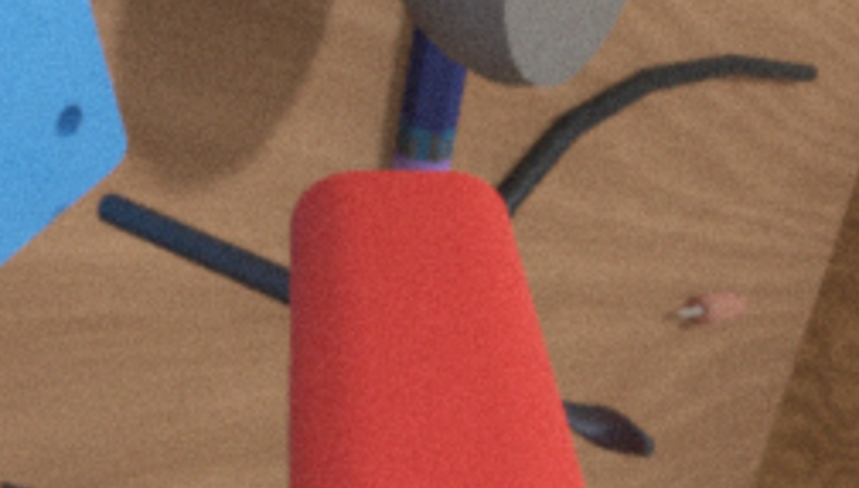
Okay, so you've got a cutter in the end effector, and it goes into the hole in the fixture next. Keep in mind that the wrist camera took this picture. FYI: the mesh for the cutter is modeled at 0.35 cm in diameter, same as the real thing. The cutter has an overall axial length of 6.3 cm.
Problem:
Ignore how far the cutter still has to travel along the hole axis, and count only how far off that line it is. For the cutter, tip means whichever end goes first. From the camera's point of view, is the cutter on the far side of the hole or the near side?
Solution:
The far side

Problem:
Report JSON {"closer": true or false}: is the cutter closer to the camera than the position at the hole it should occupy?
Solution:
{"closer": false}
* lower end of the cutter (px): [105, 206]
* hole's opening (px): [70, 122]
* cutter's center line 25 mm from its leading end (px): [287, 286]
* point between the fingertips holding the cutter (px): [393, 302]
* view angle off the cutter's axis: 51 degrees
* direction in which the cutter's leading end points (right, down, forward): [-0.80, -0.28, 0.54]
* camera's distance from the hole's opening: 13.9 cm
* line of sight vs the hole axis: 48 degrees

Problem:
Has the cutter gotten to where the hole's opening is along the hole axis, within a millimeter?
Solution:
no
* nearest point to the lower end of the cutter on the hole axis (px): [101, 134]
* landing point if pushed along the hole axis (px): [75, 192]
